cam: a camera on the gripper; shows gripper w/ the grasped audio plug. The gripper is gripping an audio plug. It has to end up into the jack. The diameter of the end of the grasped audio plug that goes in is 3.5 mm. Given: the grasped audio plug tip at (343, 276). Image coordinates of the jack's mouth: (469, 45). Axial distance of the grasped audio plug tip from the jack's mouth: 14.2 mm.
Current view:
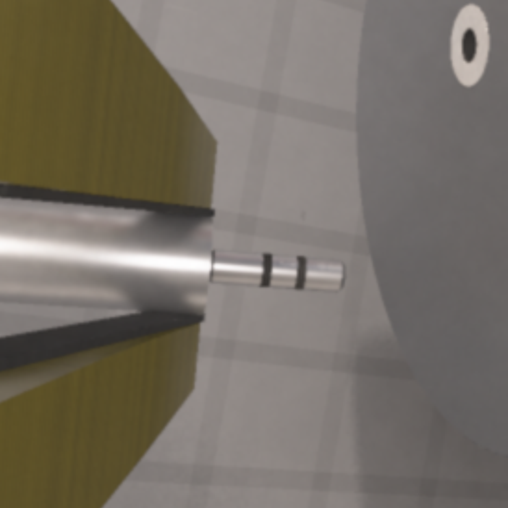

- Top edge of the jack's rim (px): (468, 28)
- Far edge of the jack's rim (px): (461, 47)
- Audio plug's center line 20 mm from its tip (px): (145, 260)
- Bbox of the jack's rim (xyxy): [461, 27, 477, 63]
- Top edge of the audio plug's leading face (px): (344, 264)
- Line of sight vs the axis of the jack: 62 degrees
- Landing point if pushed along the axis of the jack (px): (463, 266)
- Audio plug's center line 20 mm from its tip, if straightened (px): (146, 293)

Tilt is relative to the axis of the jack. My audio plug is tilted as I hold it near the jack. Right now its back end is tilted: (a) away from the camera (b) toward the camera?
a

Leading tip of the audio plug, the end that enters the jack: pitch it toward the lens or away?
Away

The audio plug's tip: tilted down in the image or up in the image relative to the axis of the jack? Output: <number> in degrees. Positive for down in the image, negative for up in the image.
8

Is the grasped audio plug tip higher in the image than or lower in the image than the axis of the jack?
Lower

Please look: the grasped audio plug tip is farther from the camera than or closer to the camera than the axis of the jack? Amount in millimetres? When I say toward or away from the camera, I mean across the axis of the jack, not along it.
3 mm farther

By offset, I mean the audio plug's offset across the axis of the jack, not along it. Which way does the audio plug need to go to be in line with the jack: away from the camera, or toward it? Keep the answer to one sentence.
It needs to go toward the camera.
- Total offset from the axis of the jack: 24 mm
